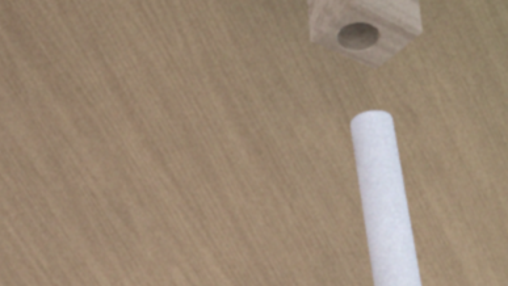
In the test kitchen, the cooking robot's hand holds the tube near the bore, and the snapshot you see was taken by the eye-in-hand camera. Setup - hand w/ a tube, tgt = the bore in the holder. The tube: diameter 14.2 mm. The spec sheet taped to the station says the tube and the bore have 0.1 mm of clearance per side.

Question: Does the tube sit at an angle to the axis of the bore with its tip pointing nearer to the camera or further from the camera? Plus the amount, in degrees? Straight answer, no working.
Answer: 0 deg

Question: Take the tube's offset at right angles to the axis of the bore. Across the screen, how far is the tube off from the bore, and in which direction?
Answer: 1.8 mm to the right

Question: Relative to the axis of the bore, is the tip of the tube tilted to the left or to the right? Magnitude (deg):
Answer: left, 3 deg

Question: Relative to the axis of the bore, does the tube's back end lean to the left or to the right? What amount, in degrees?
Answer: right, 3 deg

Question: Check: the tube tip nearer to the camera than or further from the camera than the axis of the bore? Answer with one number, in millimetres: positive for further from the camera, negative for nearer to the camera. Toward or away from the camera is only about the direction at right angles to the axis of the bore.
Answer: 3.5

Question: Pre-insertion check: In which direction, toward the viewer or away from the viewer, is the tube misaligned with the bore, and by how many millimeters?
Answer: Away from the viewer, 3.5 mm

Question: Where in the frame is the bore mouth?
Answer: (358, 38)

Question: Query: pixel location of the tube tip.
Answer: (371, 122)

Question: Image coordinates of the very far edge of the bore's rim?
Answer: (359, 51)

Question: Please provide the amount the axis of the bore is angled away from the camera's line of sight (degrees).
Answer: 52 deg

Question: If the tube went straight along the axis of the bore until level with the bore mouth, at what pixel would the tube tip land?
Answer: (364, 44)
